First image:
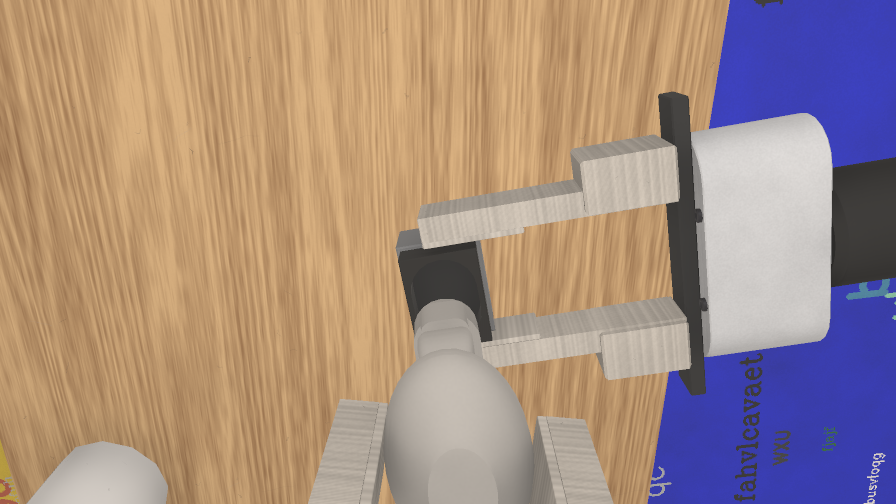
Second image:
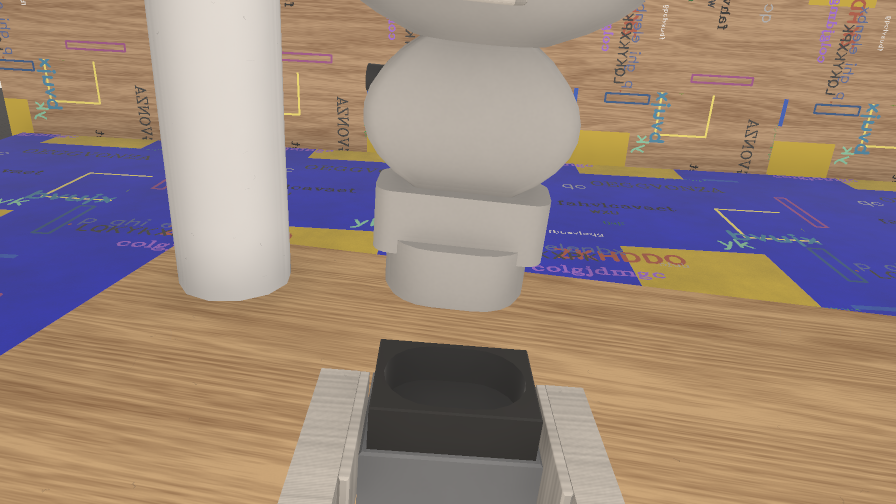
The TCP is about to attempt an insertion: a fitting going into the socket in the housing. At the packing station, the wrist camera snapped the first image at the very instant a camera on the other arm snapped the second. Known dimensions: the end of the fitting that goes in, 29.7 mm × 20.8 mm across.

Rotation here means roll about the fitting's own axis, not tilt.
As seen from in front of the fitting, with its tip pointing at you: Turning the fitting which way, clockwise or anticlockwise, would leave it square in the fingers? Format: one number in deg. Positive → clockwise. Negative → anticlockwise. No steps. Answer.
-13
